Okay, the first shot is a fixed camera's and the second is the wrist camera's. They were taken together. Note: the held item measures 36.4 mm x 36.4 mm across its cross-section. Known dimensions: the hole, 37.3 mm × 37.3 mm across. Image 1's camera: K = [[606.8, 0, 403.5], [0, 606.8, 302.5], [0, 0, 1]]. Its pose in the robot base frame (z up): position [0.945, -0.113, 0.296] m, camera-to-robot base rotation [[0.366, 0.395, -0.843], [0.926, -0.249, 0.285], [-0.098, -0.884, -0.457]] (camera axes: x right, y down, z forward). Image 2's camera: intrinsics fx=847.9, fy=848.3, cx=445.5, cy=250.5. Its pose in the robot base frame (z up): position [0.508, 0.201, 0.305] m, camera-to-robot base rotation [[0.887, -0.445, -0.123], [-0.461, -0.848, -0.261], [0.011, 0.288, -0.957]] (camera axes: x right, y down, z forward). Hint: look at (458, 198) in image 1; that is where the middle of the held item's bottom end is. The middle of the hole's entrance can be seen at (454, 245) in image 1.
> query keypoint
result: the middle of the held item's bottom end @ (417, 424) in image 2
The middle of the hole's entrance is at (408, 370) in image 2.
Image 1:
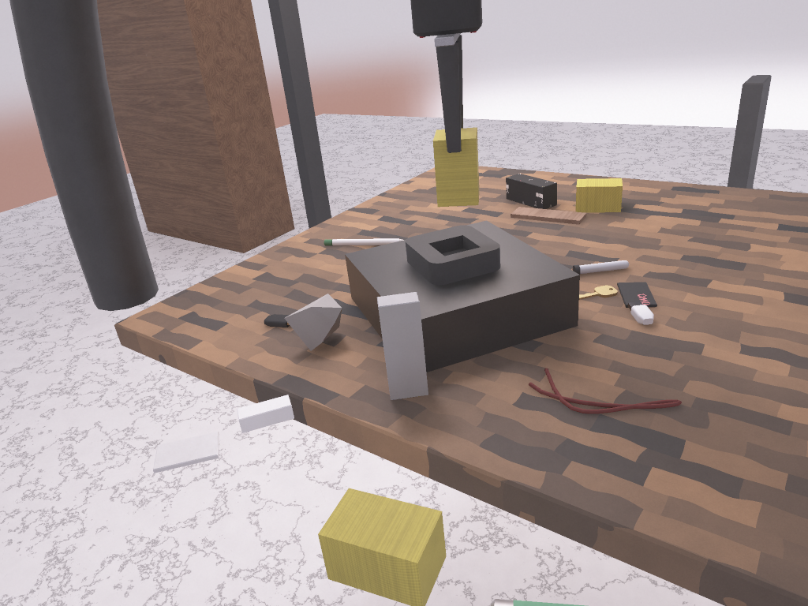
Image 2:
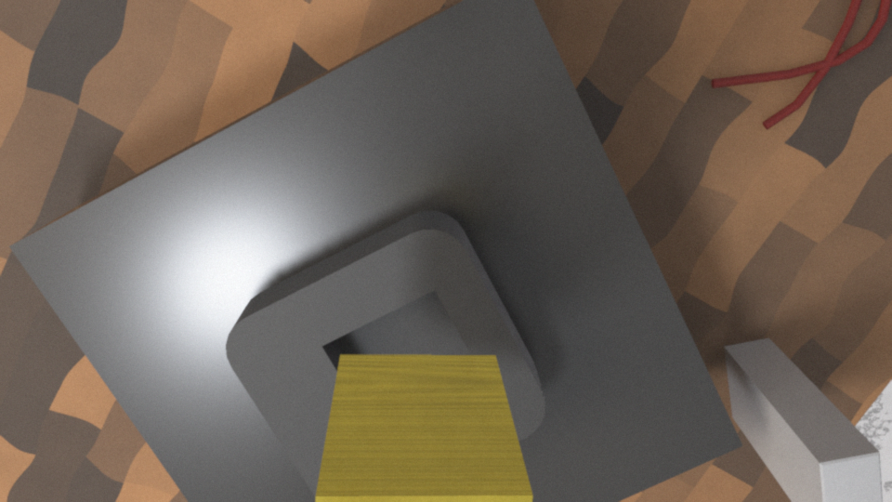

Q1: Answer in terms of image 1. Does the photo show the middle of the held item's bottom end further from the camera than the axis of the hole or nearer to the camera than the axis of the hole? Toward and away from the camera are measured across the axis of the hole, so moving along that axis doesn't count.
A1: Nearer
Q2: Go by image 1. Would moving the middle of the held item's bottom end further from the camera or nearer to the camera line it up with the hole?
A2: Further
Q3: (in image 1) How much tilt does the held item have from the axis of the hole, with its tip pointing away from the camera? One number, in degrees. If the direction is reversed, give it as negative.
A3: +2
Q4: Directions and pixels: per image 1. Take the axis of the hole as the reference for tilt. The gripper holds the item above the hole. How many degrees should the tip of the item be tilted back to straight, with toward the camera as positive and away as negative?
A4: +2°
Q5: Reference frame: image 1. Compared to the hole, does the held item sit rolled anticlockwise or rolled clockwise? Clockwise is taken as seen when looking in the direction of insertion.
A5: Clockwise
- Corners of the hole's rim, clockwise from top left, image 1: (428, 243), (462, 235), (480, 247), (444, 256)
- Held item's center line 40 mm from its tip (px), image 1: (456, 155)
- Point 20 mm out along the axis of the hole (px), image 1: (452, 225)
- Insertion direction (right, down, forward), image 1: [0.10, 0.88, 0.46]
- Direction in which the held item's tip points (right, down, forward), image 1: [0.09, 0.87, 0.49]
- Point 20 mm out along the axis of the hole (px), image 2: (405, 401)
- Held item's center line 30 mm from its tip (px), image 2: (419, 494)
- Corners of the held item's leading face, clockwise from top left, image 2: (340, 354), (495, 355), (489, 491), (341, 491)
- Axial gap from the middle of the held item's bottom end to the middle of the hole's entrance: 46.8 mm
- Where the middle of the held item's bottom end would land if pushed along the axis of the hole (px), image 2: (420, 347)
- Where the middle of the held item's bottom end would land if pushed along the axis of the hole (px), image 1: (461, 246)
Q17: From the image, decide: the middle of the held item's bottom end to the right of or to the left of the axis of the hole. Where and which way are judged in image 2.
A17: Right
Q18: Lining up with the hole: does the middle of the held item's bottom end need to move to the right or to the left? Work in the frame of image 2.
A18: Left
